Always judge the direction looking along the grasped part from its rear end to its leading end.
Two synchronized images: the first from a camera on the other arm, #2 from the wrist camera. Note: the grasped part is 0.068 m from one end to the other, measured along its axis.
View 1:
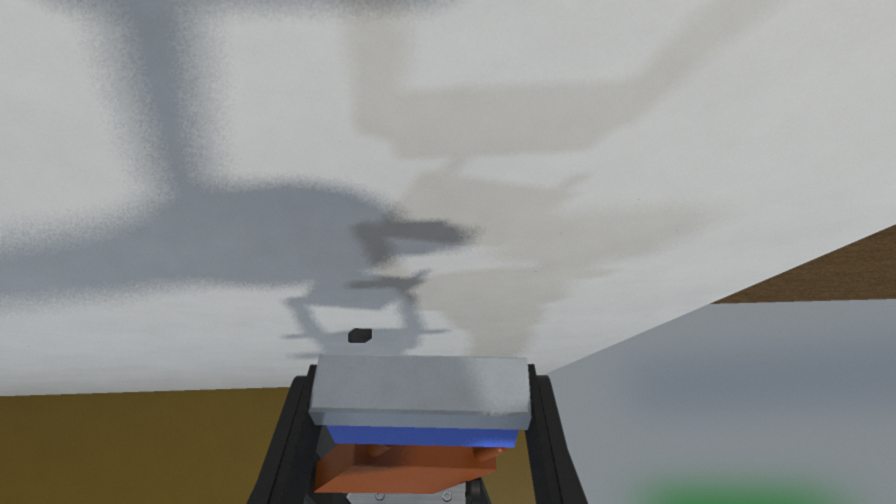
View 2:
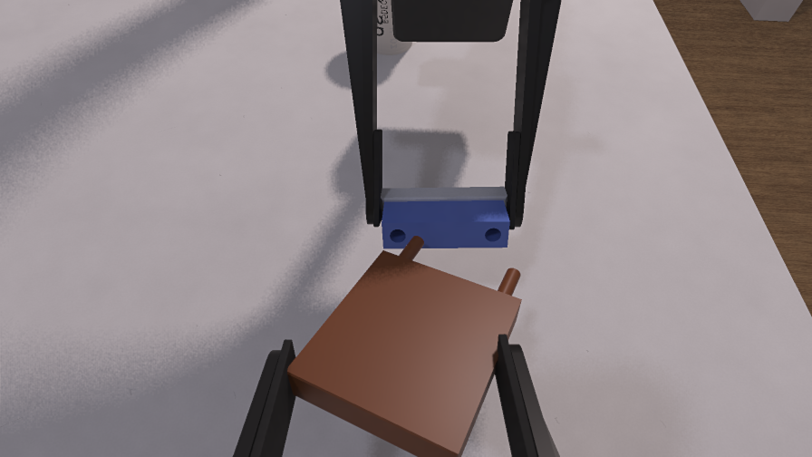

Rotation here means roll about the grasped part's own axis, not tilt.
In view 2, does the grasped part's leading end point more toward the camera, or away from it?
away
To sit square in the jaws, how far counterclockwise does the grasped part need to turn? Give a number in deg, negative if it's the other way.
4
